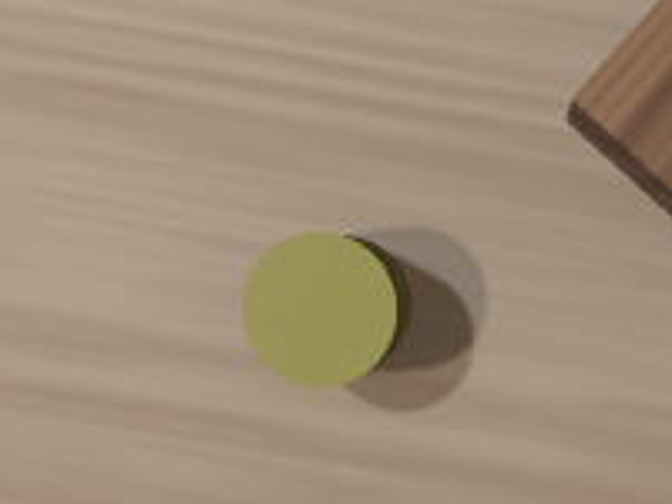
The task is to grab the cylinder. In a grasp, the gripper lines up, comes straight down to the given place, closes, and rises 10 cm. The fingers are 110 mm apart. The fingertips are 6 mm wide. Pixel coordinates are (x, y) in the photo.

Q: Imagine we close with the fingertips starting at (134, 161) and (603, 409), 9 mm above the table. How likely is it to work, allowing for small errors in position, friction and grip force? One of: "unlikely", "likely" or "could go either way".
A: could go either way
